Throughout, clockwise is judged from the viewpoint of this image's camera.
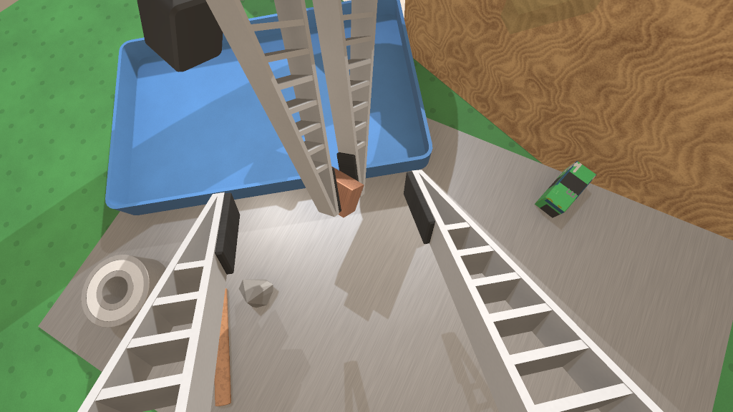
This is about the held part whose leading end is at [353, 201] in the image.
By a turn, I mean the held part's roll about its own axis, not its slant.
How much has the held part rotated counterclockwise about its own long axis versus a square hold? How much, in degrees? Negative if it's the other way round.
-13.0

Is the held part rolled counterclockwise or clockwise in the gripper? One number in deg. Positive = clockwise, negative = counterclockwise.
13.0
